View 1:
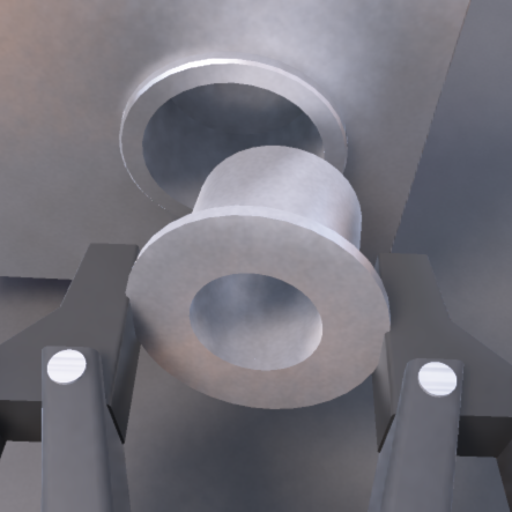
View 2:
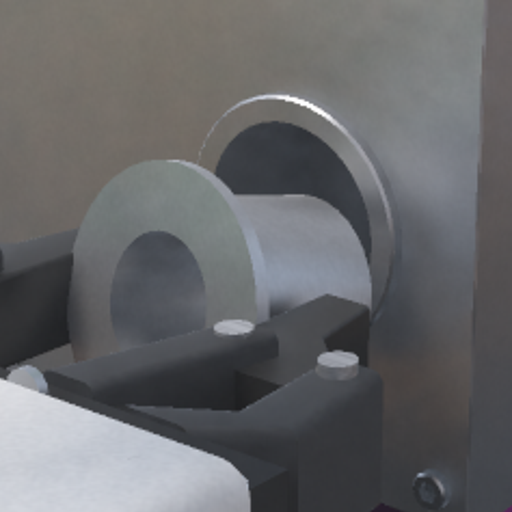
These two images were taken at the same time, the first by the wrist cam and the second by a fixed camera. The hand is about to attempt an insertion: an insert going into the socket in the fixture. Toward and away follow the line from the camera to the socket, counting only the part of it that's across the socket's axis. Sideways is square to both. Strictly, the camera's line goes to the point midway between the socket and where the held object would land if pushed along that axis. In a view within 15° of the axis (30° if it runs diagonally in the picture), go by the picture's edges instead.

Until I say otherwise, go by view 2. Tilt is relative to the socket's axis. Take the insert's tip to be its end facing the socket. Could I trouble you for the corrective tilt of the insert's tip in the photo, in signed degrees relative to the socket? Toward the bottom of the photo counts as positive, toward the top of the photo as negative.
-15°
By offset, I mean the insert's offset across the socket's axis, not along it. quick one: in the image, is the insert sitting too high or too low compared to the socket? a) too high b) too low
b
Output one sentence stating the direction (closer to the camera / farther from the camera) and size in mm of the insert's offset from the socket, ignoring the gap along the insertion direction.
The insert is 3.2 mm closer to the camera.
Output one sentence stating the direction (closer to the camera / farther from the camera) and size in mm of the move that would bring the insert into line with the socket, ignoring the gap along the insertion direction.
Move it 3.2 mm farther from the camera.
